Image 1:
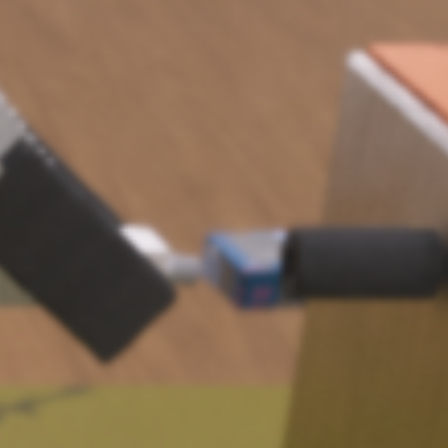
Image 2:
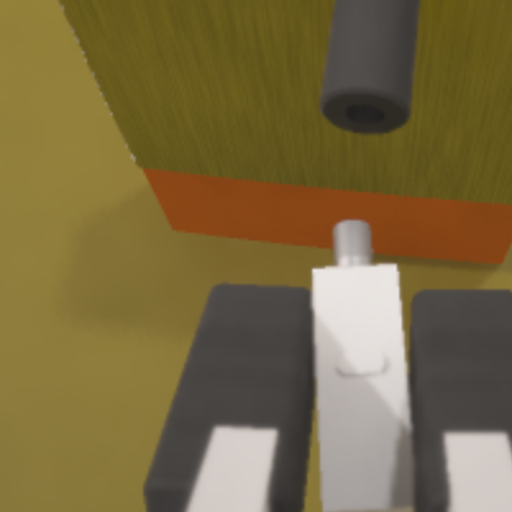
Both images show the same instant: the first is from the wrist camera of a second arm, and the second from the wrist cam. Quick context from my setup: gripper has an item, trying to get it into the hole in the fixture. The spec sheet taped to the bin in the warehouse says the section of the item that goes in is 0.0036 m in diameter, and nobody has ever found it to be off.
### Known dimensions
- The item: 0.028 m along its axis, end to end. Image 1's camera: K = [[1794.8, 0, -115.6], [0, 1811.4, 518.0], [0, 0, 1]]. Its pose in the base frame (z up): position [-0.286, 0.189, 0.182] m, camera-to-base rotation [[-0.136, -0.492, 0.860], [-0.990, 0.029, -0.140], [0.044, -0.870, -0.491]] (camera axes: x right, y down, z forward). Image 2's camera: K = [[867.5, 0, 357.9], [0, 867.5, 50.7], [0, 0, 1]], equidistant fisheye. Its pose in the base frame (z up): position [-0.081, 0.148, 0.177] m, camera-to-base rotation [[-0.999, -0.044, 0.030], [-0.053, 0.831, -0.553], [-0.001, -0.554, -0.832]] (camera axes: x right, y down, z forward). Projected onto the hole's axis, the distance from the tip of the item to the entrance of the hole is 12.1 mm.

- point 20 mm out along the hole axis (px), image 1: (135, 261)
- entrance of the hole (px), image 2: (364, 114)
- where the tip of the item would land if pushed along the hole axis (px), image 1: (287, 272)
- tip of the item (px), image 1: (195, 271)
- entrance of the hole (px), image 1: (289, 263)
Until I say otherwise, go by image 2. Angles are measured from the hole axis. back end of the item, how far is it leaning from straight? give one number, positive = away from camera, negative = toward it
-5°
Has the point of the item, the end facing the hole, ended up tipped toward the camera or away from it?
Away from it
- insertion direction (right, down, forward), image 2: [0.11, -0.83, 0.55]
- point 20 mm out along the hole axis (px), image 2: (342, 301)
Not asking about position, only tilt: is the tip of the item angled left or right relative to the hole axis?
left
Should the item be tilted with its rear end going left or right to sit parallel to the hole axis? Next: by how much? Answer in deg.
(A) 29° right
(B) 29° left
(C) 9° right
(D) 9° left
D
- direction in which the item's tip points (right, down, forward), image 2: [-0.06, -0.78, 0.62]
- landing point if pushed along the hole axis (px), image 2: (364, 120)
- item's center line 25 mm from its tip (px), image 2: (367, 483)
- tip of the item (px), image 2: (351, 228)
